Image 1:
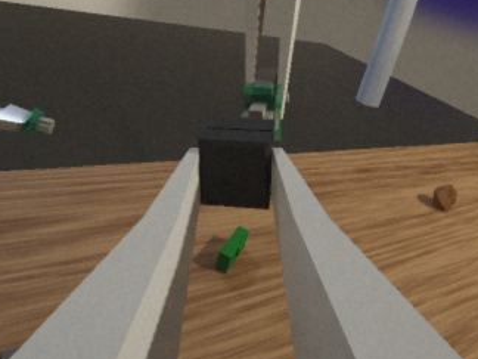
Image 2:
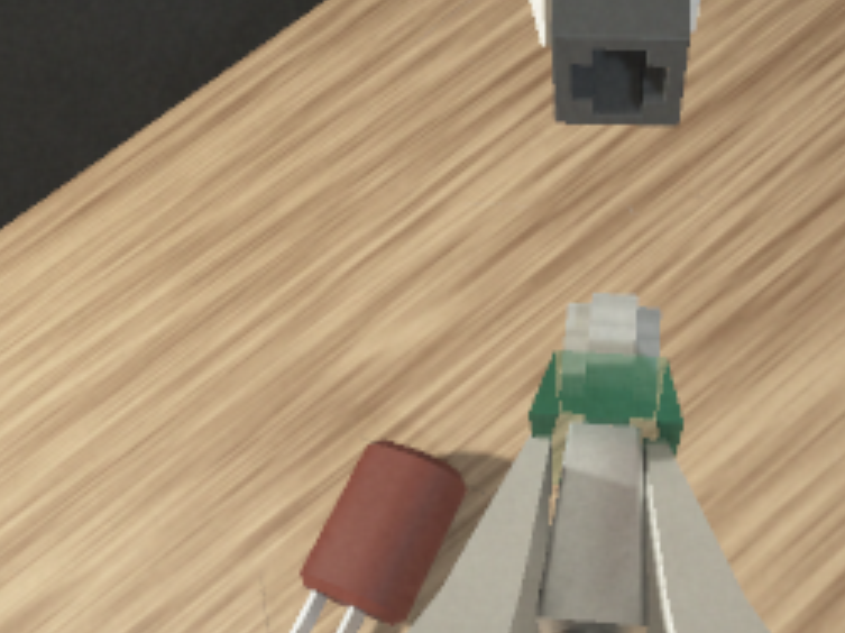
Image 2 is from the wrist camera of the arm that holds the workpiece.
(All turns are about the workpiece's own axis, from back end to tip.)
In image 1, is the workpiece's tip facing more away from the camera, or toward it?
Toward
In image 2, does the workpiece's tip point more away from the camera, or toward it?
Away
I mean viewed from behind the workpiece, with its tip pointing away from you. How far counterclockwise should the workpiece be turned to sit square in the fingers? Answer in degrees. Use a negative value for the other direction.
0
